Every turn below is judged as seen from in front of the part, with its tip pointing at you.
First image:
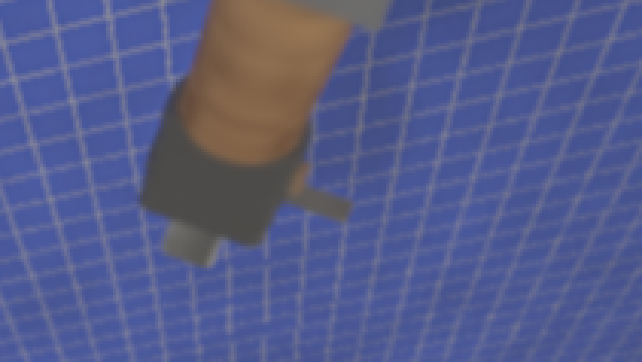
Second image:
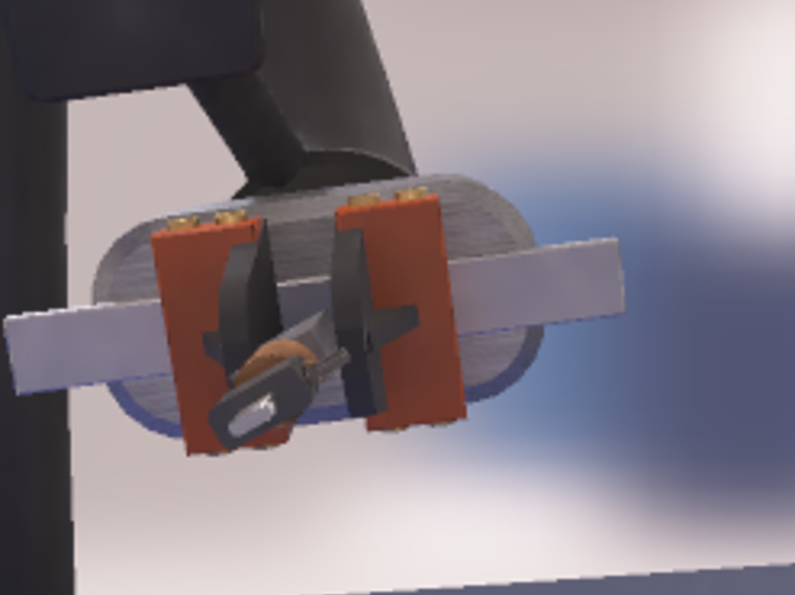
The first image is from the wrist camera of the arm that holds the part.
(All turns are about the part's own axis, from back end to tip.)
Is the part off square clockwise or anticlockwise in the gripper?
Anticlockwise
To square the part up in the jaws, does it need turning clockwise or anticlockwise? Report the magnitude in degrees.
Clockwise, 22°
